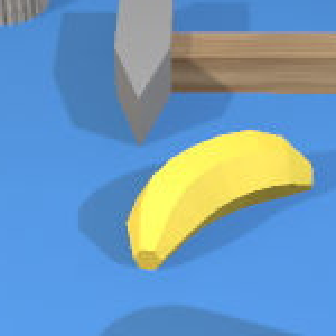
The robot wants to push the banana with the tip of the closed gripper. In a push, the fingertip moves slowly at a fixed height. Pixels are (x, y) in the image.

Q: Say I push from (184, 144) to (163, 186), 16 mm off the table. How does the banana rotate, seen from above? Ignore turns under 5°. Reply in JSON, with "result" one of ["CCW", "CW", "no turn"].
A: {"result": "CCW"}
